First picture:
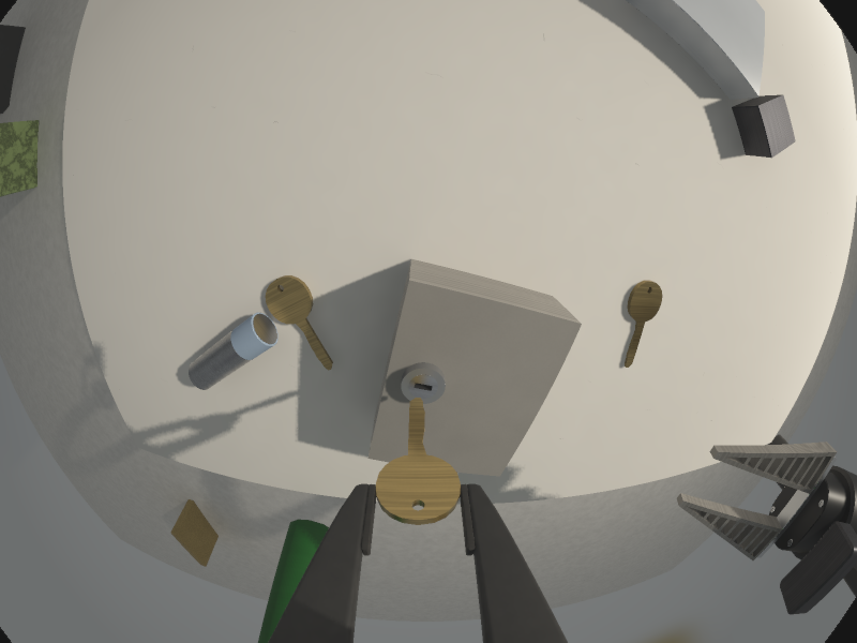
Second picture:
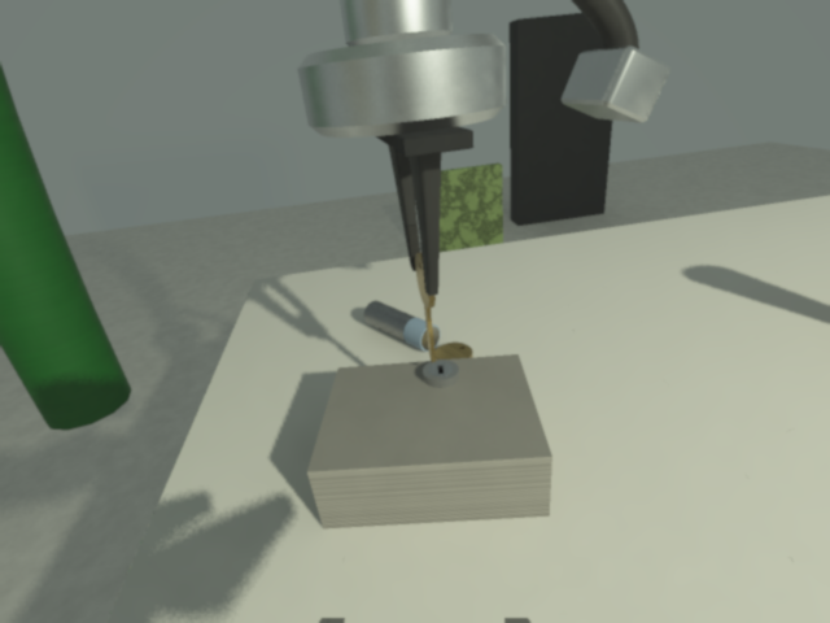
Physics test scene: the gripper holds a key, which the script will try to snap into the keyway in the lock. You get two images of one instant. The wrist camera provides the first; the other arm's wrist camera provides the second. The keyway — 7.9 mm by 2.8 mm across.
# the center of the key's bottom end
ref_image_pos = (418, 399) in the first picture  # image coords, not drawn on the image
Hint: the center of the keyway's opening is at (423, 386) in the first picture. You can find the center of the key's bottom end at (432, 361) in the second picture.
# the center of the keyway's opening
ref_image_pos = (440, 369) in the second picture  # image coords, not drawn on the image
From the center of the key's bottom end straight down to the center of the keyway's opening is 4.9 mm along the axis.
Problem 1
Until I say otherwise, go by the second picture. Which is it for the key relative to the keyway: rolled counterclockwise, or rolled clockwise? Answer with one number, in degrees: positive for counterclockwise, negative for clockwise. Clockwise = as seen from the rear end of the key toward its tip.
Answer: 14
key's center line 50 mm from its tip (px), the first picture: (418, 493)
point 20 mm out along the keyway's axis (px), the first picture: (423, 416)
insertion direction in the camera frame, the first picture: [0.00, -0.42, 0.91]
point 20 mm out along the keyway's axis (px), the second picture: (437, 337)
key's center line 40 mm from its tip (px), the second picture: (426, 294)
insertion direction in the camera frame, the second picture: [0.10, 0.88, 0.46]
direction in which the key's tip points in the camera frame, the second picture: [0.10, 0.88, 0.46]
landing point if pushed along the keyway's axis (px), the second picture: (433, 368)
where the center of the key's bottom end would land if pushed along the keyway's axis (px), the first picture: (418, 392)

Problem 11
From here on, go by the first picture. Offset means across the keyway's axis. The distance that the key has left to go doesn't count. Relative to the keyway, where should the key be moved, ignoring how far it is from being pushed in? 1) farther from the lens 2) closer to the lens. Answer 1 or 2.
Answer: 2
